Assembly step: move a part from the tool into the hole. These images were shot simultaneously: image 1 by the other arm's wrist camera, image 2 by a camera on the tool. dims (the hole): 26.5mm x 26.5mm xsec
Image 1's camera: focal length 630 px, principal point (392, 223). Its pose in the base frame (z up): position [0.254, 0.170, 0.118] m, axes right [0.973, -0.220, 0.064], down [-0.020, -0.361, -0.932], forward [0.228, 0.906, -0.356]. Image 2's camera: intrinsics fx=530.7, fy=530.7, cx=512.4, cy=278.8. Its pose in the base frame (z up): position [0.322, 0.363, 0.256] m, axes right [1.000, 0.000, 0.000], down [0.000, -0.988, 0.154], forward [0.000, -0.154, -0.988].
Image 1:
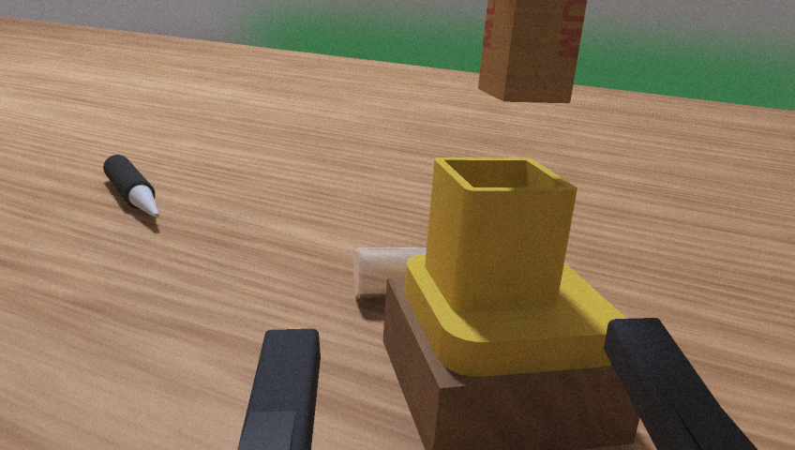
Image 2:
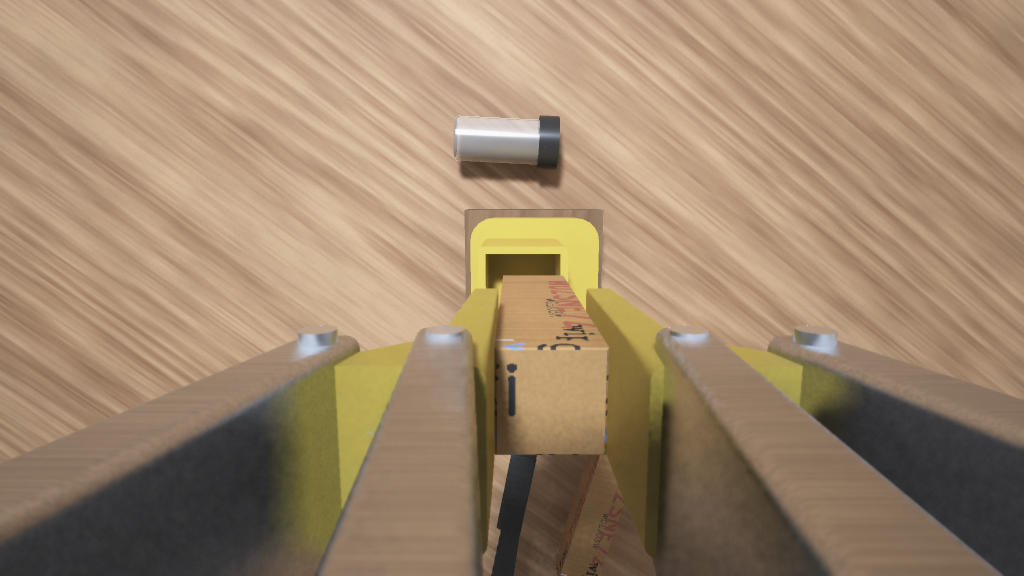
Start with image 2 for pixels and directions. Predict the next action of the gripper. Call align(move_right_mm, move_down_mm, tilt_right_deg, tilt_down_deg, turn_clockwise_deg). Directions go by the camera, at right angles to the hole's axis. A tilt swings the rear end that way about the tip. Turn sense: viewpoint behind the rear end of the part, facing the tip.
align(-2.7, -0.5, 0, 0, 0)
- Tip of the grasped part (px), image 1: (522, 96)
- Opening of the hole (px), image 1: (502, 172)
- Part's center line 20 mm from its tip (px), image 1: (532, 19)
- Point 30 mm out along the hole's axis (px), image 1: (516, 64)
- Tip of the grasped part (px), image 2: (532, 304)
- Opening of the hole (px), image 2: (523, 290)
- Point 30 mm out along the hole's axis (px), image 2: (524, 308)
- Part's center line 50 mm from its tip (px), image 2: (541, 349)
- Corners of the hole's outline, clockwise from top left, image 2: (485, 253), (560, 253), (559, 327), (486, 327)
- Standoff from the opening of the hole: 0.0217 m
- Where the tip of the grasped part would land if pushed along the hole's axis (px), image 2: (530, 292)
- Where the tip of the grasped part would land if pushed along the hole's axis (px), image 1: (511, 173)
